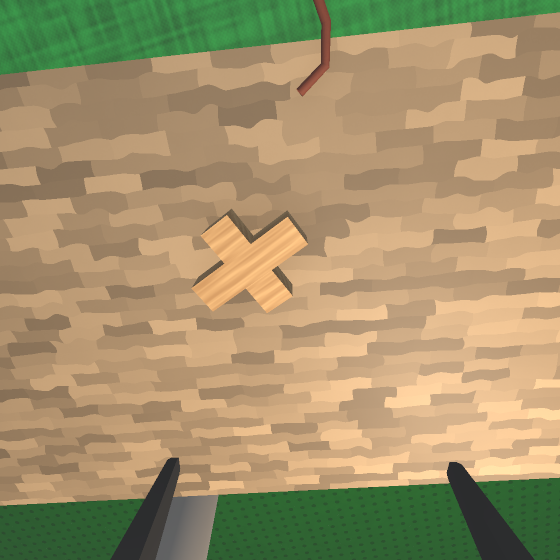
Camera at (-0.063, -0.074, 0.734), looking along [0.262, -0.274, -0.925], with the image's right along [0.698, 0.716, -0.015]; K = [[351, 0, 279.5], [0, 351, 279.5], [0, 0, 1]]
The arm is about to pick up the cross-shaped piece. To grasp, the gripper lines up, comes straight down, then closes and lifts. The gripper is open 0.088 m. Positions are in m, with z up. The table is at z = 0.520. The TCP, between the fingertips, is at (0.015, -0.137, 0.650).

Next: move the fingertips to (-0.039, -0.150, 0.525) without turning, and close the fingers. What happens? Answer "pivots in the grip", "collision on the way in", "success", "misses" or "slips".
success

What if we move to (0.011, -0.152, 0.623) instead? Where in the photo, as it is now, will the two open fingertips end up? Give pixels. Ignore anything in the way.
(166, 418) and (381, 422)
